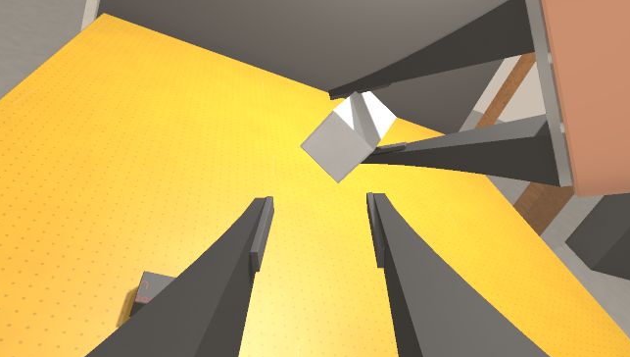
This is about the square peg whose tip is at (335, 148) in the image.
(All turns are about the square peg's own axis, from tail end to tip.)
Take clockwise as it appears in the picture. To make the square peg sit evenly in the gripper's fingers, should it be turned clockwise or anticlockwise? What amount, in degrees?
Clockwise, 31.0°

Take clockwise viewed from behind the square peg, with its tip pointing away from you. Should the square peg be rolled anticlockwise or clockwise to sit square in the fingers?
Anticlockwise
